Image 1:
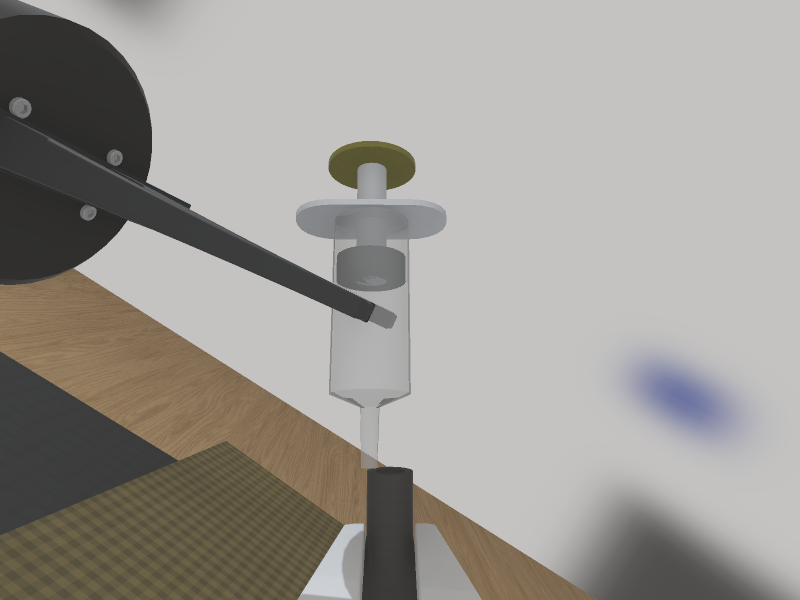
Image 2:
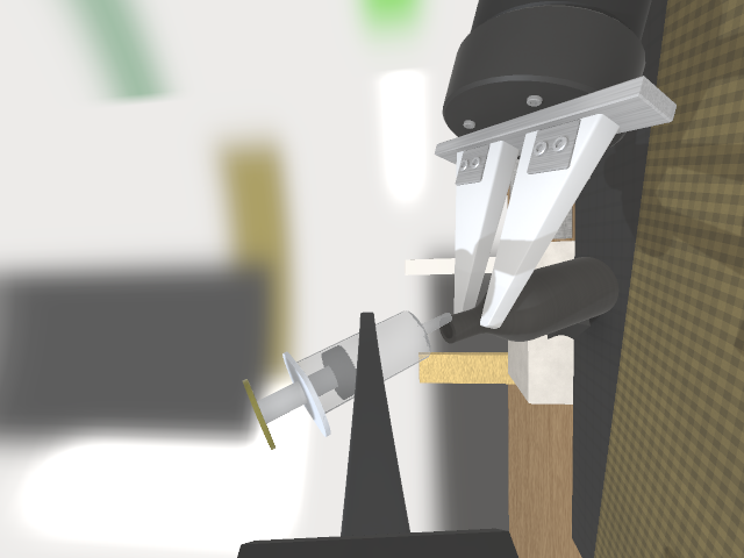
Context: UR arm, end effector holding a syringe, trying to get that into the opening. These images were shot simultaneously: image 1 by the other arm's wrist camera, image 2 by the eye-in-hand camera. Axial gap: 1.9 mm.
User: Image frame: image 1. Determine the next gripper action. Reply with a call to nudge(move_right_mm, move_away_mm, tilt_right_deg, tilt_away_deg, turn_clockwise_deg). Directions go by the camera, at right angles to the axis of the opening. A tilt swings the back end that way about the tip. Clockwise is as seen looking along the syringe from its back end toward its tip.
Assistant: nudge(4.7, 7.2, 0, -10, 0)
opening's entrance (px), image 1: [389, 470]
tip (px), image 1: [369, 468]
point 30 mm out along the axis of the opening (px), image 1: [390, 342]
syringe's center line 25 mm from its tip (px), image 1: [370, 356]
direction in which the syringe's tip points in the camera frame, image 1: [0.01, 0.96, -0.29]
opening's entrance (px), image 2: [447, 330]
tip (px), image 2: [449, 316]
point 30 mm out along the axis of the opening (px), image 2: [381, 351]
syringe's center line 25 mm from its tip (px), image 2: [394, 344]
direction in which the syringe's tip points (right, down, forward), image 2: [0.85, -0.36, 0.38]
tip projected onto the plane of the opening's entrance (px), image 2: [453, 315]
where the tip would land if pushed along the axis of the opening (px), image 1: [369, 477]

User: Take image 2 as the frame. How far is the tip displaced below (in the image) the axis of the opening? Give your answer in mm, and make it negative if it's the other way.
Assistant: -4.8

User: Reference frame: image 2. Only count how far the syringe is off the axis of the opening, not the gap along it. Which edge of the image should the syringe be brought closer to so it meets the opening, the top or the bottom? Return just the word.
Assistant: bottom
